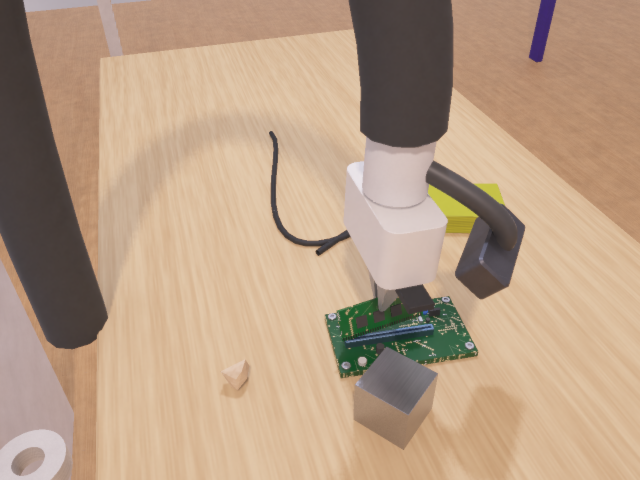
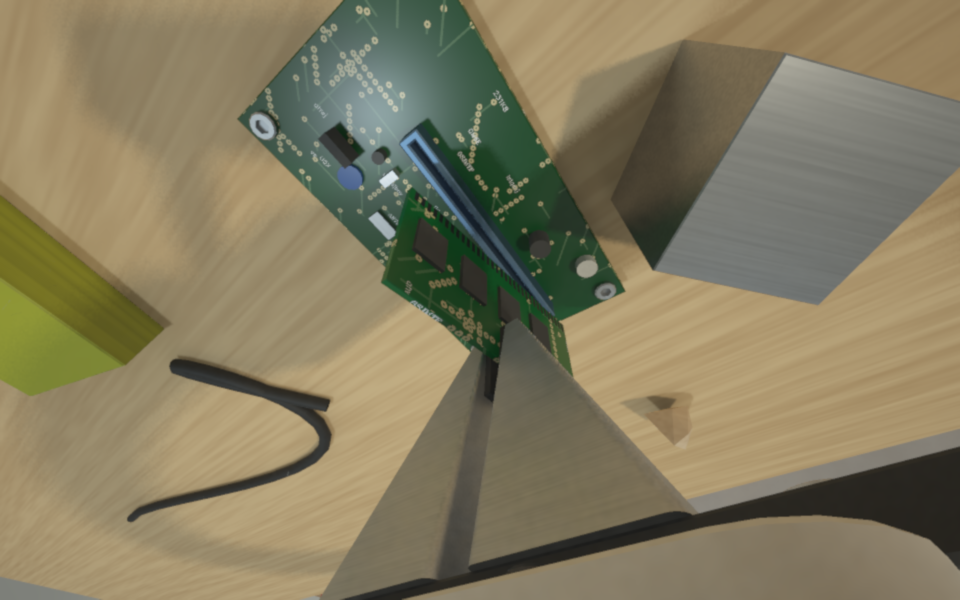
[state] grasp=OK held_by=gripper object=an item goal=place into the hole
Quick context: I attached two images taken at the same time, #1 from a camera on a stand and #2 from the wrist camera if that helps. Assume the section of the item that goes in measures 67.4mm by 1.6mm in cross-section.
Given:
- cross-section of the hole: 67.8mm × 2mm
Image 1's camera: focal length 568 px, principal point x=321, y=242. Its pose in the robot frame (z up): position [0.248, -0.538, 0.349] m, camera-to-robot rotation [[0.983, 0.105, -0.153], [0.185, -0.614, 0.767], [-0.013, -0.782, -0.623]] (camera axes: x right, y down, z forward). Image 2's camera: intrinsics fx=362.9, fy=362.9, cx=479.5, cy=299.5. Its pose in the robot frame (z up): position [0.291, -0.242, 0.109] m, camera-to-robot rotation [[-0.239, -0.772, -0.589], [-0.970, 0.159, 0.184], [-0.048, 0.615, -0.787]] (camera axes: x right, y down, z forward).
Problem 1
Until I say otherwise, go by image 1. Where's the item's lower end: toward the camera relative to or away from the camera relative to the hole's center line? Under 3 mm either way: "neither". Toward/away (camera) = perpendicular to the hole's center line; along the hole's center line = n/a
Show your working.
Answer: Image 1: leading end at x=383, y=327, hole at x=389, y=332
Image 2: leading end at x=498, y=268, hole at x=488, y=242
Let g be the gap along the axis, d the offset away from image 1's camera, and s the offset to the right in image 1
s ≈ -5.4 mm
In image 1 it looks 3.1 mm out along the axis: 0.68 g + 0.73 d + 0.01 s = 3.1
In image 2 it looks 3.4 mm across the axis (right is positive): -0.95 d - 0.31 s = 3.4
Solving: g = 6.6 mm, d = -1.8 mm
Final answer: neither

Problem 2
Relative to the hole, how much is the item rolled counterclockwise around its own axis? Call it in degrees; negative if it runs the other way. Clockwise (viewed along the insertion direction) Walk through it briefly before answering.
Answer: Across its leading end, its midline runs from x=343, y=340 to x=421, y=315
Matched to the hole, that would run from x=342, y=338 to x=422, y=317
So it's rolled about 6° counterclockwise
Final answer: 6

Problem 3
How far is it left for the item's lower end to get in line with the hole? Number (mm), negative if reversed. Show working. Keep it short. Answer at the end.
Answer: Leading end at x=383, y=327, hole at x=389, y=332
Gap along the axis ≈ 6.5 mm
Pushed straight in, it lands at x=382, y=333
Its miss has a component of 7.0 px left
Scale that way ≈ 1.28 px/mm
Offset = 7.0 / 1.28 = 5.5 mm
Final answer: -5.5

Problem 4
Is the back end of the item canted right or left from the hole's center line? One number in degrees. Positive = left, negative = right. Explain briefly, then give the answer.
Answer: Leading end at x=383, y=327
10 mm back along its center line: x=381, y=318
If it were straight, that would be at x=383, y=319
The difference has a component of 1.9 px left
At about 1.31 px/mm, that's 1.9 / 1.31 = 1.5 mm
Its back end leans asin(1.5 / 10) = 9° that way, so its leading end points right
Final answer: 9
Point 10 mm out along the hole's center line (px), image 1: x=390, y=323
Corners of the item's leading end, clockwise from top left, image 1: x=343, y=340, x=421, y=314, x=421, y=315, x=344, y=341
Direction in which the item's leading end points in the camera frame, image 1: [0.15, 0.79, 0.60]
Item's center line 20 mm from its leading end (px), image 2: x=500, y=321
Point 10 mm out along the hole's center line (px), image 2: x=487, y=260
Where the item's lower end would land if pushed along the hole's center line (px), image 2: x=498, y=256

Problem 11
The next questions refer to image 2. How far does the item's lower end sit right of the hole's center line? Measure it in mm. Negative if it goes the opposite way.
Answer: 3.2

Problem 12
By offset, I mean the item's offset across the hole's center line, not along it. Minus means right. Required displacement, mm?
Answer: 3.2 mm
